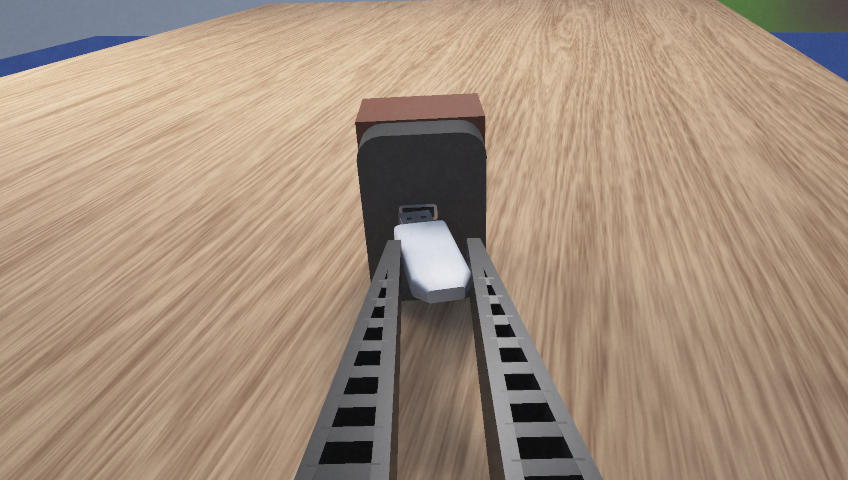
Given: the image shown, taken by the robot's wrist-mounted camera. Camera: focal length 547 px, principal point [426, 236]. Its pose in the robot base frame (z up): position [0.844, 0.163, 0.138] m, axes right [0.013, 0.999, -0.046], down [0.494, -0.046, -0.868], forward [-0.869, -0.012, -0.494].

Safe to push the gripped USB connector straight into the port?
No. Swing the gripped USB connector's rear end 11° left, pivoting on its tip. Move the gripped USB connector 1.7 mm right. Then slide it straight in.

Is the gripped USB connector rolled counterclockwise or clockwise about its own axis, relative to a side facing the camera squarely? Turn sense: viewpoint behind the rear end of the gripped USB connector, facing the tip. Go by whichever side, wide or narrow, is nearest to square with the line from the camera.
Clockwise

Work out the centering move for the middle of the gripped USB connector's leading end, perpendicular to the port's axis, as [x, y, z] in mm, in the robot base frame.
[0.0, 1.7, 0.0]

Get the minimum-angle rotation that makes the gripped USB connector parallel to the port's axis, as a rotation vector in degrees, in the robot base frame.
[0, 1, -11]

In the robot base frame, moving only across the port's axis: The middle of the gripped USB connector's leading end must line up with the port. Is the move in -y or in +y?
+y

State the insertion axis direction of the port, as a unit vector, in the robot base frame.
[-1.00, 0.00, 0.00]

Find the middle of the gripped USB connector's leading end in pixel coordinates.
[413, 216]

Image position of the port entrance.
[418, 212]

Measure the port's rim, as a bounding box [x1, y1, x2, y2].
[401, 206, 434, 219]

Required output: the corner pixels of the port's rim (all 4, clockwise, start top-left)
[401, 208], [434, 206], [434, 217], [402, 219]

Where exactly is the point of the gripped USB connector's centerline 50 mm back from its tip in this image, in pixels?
[443, 289]

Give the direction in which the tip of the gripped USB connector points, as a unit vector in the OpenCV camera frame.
[-0.20, -0.47, 0.86]

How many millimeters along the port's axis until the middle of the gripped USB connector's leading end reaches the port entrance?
2.8 mm

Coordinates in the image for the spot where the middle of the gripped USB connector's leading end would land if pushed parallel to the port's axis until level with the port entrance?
[413, 213]

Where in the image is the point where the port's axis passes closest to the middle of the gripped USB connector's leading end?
[418, 216]

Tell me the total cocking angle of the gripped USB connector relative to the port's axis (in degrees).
11°
